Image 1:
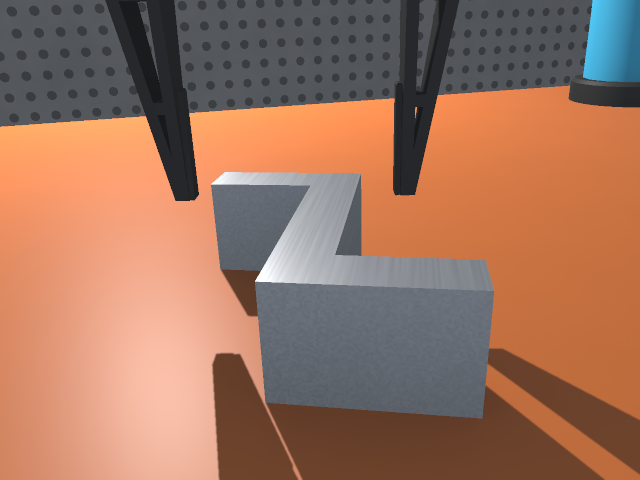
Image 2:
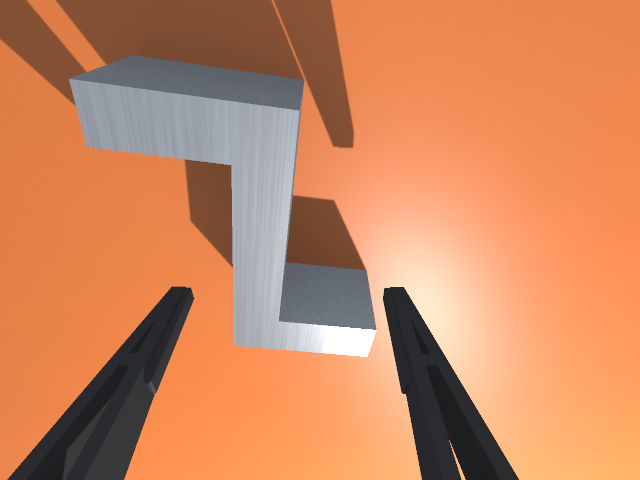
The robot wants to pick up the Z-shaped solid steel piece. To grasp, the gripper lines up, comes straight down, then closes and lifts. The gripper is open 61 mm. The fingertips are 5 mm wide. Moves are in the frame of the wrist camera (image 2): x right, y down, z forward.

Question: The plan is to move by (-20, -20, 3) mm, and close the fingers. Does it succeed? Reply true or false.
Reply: true

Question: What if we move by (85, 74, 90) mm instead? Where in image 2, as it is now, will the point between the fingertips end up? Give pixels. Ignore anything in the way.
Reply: (448, 397)

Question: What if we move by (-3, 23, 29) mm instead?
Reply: (287, 339)
